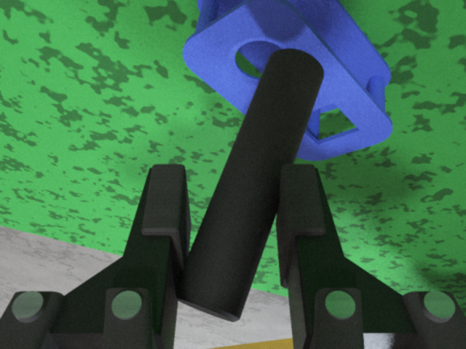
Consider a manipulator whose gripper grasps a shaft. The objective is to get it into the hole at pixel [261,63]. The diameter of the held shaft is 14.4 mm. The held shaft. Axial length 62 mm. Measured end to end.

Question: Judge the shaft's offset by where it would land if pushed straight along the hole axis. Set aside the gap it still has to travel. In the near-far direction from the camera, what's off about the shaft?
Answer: It's too near the camera.
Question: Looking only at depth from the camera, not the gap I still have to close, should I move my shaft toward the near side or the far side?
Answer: Toward the far side.
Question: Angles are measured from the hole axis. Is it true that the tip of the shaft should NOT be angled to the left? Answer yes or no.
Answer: no
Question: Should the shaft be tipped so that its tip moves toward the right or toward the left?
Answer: Its tip should move toward the left.
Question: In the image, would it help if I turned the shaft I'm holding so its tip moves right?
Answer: No
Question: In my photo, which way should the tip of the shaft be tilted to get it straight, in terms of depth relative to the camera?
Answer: Away from the camera
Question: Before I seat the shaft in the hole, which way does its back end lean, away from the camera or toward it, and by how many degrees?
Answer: Away from the camera, by 8 degrees.
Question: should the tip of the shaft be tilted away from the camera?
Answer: yes
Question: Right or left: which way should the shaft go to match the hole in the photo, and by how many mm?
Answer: Left, 9 mm
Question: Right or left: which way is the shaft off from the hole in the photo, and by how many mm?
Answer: Right, 9 mm
